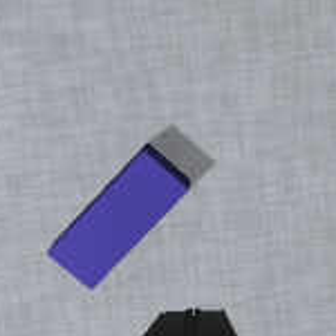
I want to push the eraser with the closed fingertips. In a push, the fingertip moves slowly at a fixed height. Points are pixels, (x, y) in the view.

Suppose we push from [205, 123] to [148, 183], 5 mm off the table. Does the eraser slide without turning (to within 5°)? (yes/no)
yes
